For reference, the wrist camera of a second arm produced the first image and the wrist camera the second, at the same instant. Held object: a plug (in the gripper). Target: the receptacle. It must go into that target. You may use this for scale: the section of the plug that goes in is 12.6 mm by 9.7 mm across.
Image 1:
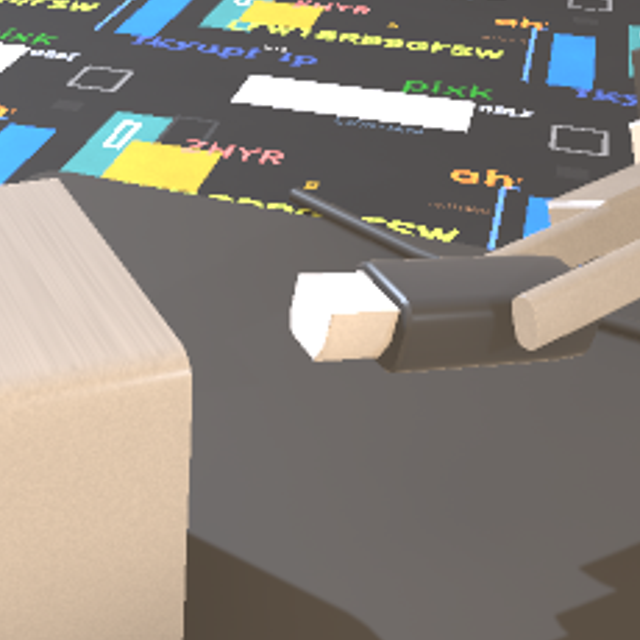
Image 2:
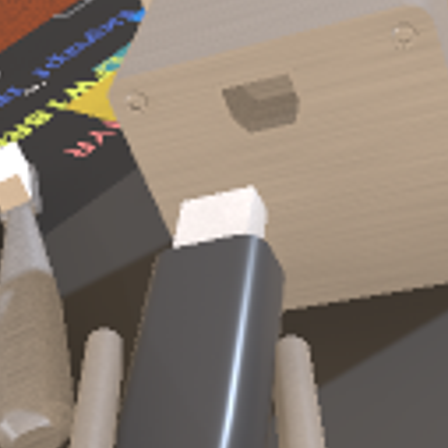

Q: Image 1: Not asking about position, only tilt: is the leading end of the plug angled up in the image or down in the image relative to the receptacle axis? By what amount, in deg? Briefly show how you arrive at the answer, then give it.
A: Leading end at [308, 320]
30 mm back along its center line: [467, 311]
If it were straight, that would be at [470, 291]
The difference has a component of 19.1 px down in the image
At about 6.04 px/mm, that's 19.1 / 6.04 = 3.2 mm
Its rear end leans asin(3.2 / 30) = 6° that way, so its leading end points up in the image
Answer: Up, 6°

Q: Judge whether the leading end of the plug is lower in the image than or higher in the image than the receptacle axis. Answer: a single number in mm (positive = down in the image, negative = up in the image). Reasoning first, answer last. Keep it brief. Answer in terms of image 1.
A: Leading end at [308, 320], receptacle at [119, 335]
Gap along the axis ≈ 30.7 mm
Pushed straight in, it lands at [125, 354]
Its miss has a component of 18.9 px down in the image
Scale that way ≈ 6.68 px/mm
Offset = 18.9 / 6.68 = 2.8 mm
Answer: 2.8
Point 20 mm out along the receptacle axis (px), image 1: [240, 314]
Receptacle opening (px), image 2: [263, 105]
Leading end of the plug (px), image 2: [229, 214]
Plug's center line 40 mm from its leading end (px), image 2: [194, 420]
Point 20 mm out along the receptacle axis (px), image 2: [249, 165]
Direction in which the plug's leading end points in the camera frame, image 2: [0.14, -0.62, 0.77]
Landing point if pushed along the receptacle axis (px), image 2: [252, 115]
